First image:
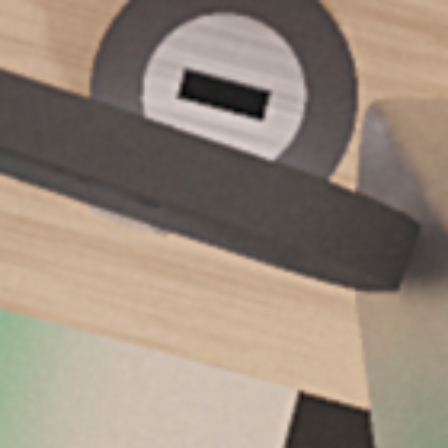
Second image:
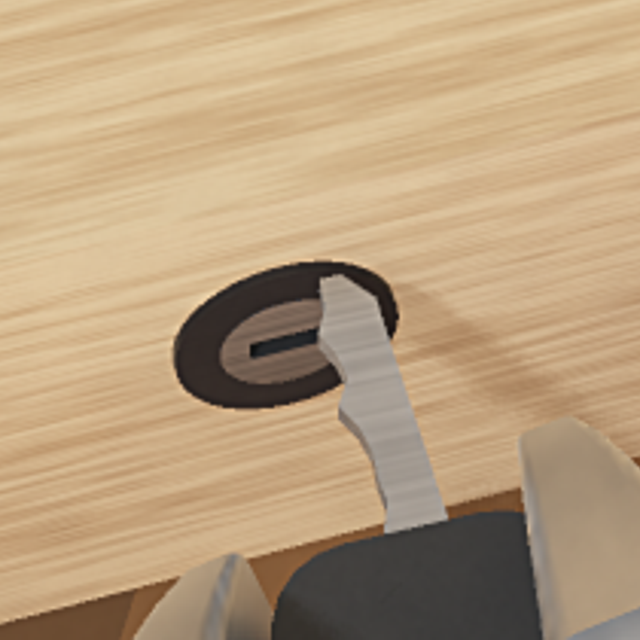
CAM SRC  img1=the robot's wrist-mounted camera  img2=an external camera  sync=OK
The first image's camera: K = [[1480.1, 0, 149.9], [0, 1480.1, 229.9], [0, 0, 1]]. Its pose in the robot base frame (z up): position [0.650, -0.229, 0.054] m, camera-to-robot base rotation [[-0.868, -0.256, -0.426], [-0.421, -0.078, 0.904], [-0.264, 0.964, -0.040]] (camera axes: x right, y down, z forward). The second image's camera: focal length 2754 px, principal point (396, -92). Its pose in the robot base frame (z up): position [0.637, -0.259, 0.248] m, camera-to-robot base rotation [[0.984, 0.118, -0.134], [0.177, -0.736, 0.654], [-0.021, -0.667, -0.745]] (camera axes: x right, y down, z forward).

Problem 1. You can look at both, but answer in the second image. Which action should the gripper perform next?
Twist the held key 3° counterclockwise, as seen from its rear end. Shift the held key 5.1 mm left and 10.3 mm farther from the camera. Then guide it straight in.

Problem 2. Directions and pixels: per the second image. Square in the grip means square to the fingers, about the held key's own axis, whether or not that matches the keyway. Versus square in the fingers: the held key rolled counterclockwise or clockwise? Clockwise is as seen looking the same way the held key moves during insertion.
clockwise
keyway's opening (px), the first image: (223, 94)
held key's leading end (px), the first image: (138, 216)
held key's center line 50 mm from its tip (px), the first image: (128, 154)
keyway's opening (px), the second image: (287, 342)
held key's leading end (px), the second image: (330, 283)
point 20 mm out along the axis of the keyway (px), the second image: (345, 534)
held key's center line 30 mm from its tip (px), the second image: (426, 587)
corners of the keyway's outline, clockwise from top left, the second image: (249, 343), (324, 325), (325, 340), (250, 359)
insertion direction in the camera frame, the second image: [-0.27, -0.71, 0.65]
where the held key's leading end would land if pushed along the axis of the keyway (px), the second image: (323, 263)
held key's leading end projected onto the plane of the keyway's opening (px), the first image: (138, 217)

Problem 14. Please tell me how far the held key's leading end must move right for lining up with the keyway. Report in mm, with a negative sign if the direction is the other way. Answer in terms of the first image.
6.5

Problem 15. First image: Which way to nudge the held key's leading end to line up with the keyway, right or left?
right
